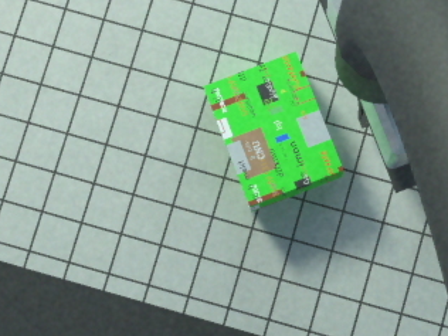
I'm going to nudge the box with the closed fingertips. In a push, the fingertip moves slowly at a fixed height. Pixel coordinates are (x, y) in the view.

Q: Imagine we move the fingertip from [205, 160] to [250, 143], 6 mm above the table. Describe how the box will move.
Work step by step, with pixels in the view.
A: In the view, it goes mostly right.
The center of mass is at [273, 132].
The push's line passes through the center of mass.
Pushing right, through the center of mass, slides it with almost no turn.
Answer: It slides along with almost no turn.
